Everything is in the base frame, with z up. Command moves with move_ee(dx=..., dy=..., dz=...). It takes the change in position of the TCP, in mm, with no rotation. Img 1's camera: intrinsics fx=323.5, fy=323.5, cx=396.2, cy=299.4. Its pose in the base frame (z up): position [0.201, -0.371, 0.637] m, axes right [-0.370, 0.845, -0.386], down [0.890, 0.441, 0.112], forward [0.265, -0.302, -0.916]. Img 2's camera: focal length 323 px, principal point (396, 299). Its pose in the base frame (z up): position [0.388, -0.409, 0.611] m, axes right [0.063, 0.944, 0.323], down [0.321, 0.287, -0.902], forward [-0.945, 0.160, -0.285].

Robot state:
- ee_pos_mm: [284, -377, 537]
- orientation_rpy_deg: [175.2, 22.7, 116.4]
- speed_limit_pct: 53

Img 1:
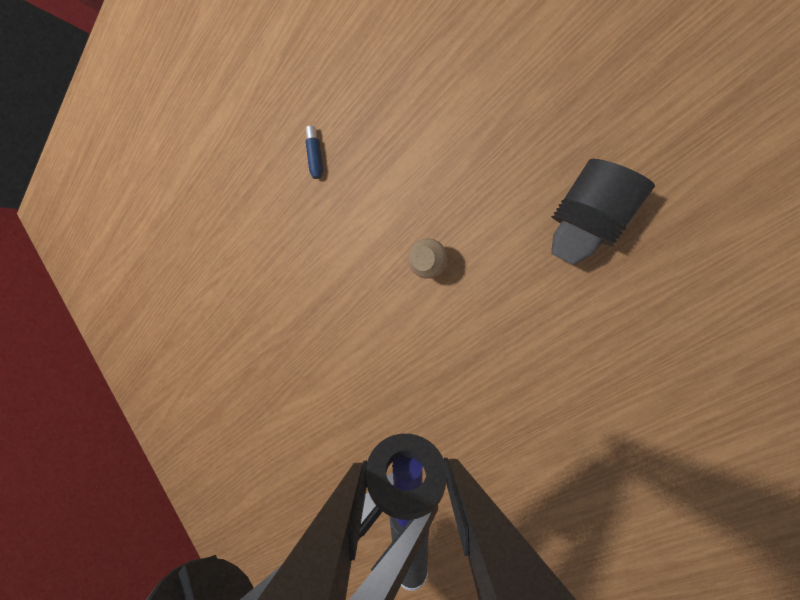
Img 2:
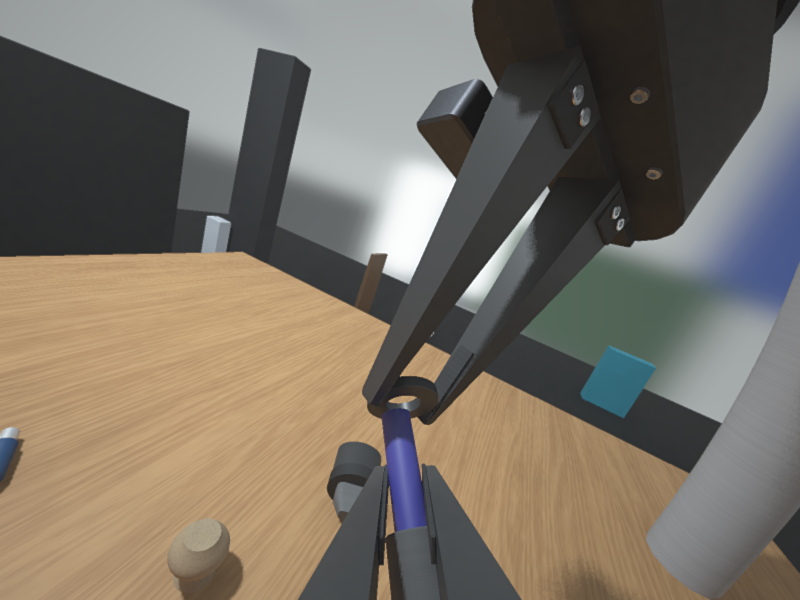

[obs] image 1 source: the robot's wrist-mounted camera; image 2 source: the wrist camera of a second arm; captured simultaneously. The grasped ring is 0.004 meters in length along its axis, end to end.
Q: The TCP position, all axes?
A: [284, -377, 537]
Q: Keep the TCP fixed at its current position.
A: move_ee(dx=0, dy=0, dz=0)
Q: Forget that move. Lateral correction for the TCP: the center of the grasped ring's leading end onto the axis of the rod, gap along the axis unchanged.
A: move_ee(dx=-2, dy=-2, dz=-4)
